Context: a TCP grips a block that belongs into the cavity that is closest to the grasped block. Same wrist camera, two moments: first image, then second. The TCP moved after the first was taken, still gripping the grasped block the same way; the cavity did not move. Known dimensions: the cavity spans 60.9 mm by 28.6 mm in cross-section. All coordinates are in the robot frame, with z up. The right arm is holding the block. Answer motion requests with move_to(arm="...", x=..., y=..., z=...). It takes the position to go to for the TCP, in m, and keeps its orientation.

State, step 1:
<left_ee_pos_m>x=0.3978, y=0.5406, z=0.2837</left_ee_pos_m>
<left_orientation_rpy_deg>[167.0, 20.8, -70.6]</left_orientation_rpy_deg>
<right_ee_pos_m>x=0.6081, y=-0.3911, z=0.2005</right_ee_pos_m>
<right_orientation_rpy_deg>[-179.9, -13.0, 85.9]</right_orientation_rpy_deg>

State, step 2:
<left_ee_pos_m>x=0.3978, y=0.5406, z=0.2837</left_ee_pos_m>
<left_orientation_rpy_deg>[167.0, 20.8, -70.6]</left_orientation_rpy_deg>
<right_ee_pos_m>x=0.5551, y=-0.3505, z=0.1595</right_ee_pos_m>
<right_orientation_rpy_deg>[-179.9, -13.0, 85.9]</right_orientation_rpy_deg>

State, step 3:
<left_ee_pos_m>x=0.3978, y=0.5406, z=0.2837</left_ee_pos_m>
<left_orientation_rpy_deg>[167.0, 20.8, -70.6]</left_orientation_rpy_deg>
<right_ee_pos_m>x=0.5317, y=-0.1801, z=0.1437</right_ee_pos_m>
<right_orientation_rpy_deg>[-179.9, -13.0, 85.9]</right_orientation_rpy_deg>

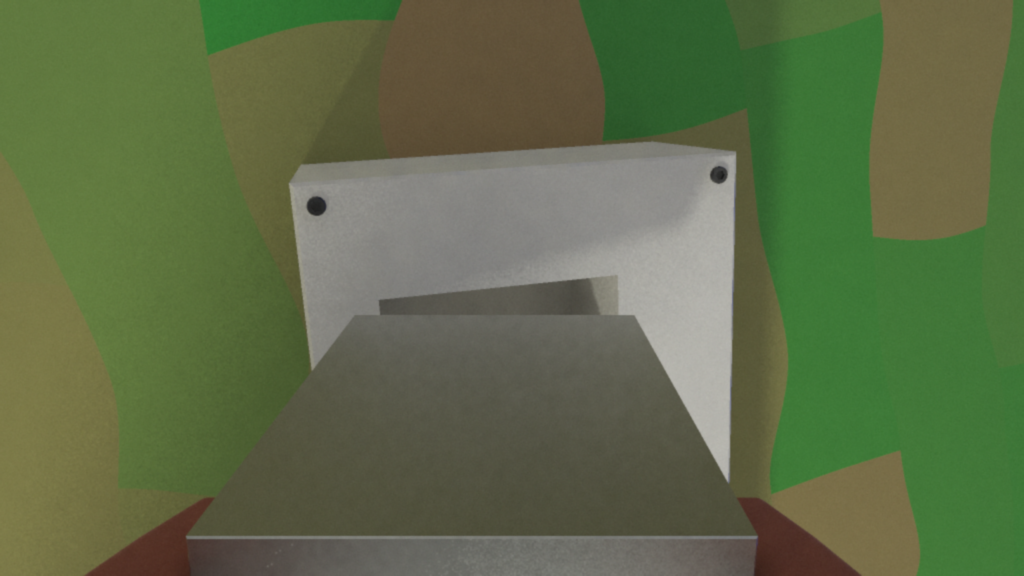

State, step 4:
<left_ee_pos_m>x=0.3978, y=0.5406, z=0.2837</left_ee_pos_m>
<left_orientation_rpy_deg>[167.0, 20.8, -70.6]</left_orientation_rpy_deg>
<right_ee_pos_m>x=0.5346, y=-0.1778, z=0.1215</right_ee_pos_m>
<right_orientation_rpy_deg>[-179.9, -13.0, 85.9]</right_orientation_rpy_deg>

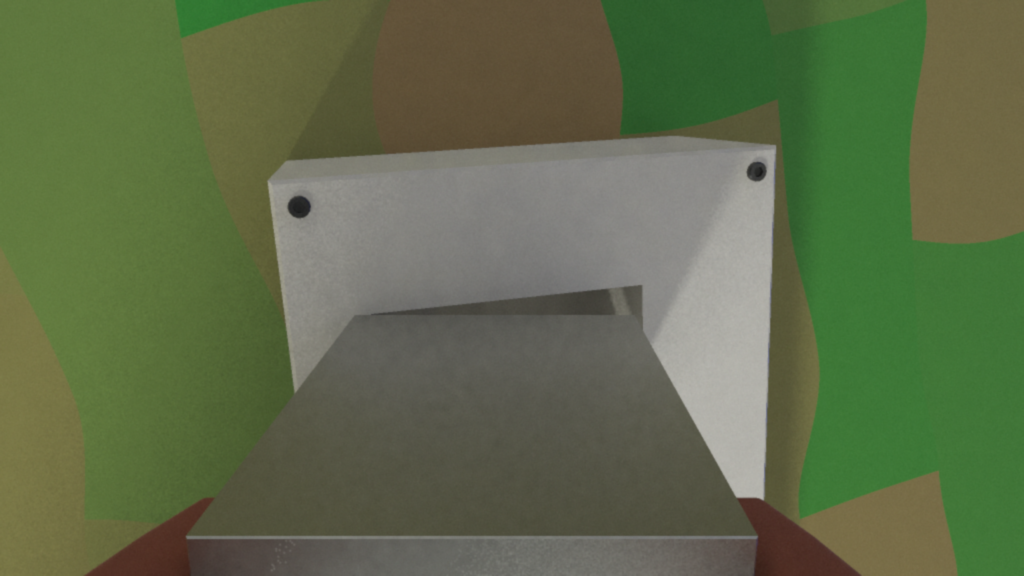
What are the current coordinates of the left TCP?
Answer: x=0.3978, y=0.5406, z=0.2837
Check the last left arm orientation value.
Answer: [167.0, 20.8, -70.6]
